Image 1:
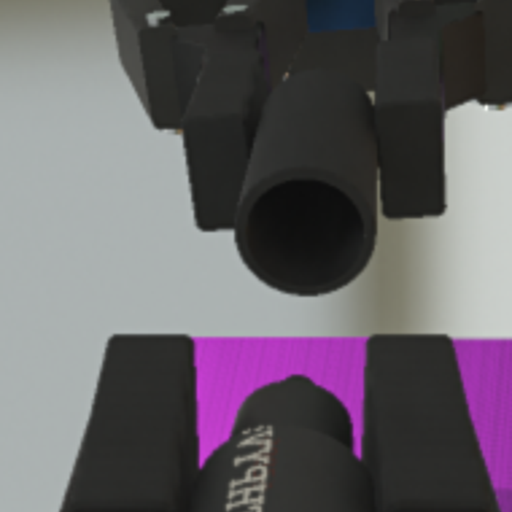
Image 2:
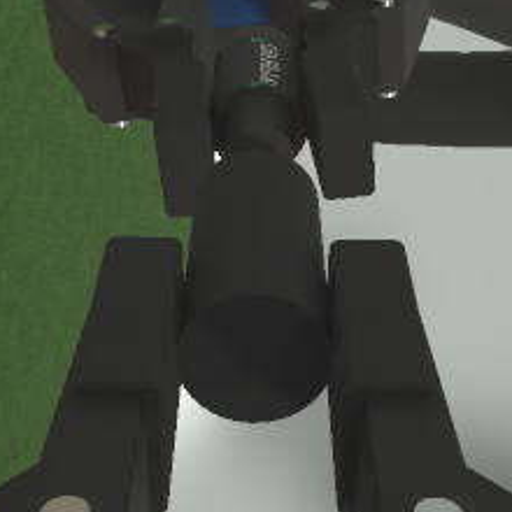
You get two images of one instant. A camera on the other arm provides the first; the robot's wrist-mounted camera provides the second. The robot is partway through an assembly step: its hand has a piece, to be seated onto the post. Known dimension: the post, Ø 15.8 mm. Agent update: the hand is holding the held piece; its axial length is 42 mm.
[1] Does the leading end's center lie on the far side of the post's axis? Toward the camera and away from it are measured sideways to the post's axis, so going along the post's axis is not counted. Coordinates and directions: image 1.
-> no
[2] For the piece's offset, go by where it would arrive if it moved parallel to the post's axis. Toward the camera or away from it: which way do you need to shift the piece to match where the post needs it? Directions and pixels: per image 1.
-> Away
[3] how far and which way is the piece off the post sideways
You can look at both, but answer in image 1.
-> 1.6 mm left
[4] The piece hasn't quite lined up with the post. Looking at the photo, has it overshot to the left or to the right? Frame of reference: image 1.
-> It has overshot to the left.
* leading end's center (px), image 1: (304, 234)
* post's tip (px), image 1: (298, 390)
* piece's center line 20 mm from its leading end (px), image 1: (312, 178)
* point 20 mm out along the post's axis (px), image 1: (306, 313)
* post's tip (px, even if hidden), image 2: (257, 179)
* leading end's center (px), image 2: (256, 205)
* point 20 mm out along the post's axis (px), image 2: (257, 231)
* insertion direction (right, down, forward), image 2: [-0.02, -0.49, 0.87]
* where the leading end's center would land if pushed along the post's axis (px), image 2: (257, 135)
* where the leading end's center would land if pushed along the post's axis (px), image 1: (292, 328)
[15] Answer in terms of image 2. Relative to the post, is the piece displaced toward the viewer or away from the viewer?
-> Toward the viewer
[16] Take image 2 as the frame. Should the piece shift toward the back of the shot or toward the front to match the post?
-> Toward the back
